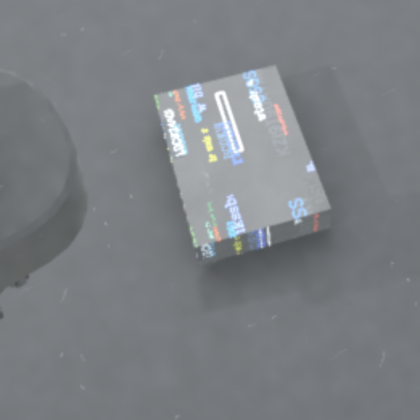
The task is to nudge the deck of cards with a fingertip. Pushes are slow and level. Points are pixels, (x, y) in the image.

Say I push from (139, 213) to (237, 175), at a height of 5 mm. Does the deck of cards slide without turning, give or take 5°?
No
